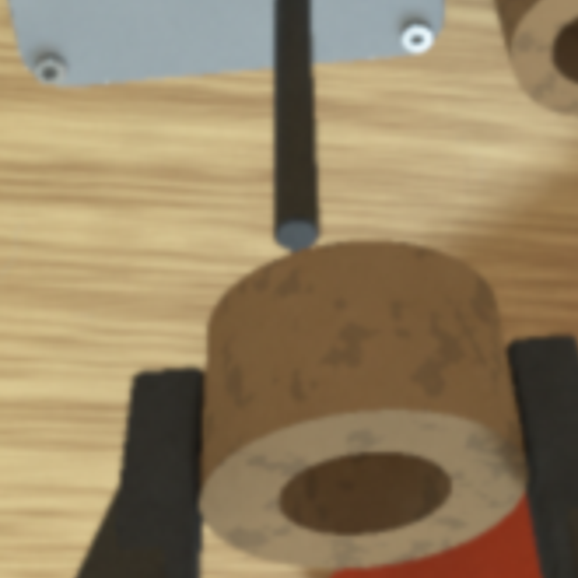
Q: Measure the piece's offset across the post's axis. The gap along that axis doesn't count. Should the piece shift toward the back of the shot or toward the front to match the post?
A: Toward the back
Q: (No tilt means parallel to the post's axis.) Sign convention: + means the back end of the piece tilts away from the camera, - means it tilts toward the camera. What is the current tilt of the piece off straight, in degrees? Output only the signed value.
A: +9
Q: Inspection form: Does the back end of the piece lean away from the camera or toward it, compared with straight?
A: The back end leans 9° away from the camera.
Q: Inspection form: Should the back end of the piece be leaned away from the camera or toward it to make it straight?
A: The back end should be leaned 9° toward the camera.
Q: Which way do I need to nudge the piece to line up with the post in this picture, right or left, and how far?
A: Left, 6.2 mm
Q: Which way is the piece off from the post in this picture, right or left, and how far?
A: Right, 6.2 mm
